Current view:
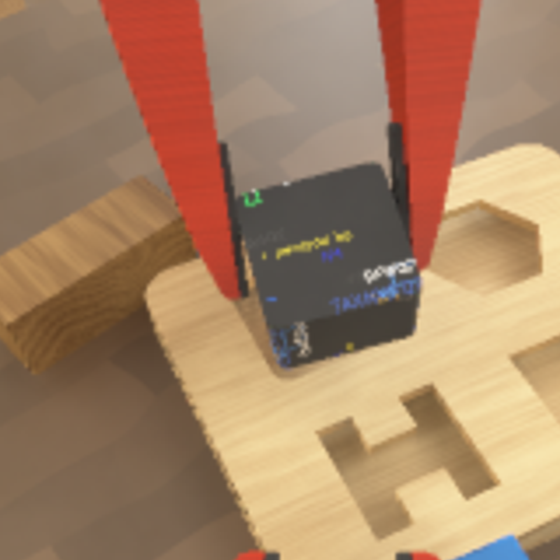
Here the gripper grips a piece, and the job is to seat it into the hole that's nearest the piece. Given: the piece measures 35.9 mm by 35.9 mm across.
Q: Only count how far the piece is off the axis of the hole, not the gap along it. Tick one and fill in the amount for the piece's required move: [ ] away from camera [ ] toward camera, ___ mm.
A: Away from camera, 13.6 mm
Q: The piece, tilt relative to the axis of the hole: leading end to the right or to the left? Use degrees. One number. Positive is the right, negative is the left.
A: 2
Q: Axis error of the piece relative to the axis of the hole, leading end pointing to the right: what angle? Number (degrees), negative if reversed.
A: 2
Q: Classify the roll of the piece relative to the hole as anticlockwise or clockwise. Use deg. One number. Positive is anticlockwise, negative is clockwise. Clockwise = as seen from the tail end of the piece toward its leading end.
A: -11
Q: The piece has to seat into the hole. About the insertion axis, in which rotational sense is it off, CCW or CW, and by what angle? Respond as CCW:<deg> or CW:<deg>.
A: CW:11
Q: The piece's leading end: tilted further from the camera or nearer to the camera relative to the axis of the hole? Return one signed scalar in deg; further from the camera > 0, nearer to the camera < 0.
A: 14
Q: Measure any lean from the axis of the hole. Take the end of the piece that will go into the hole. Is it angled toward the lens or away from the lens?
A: Away from the lens
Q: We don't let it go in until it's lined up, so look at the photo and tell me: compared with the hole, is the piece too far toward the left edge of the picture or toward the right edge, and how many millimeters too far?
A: Toward the right edge, 4.6 mm
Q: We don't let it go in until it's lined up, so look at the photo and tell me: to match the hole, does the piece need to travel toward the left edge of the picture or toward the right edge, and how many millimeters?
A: Toward the left edge, 4.6 mm
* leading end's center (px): [330, 290]
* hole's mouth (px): [314, 310]
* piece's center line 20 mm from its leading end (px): [326, 248]
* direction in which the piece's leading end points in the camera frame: [0.03, 0.31, 0.95]
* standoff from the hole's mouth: 22.5 mm
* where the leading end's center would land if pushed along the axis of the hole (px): [332, 346]
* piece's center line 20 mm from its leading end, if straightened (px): [328, 231]
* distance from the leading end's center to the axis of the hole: 14.4 mm
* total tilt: 14 deg
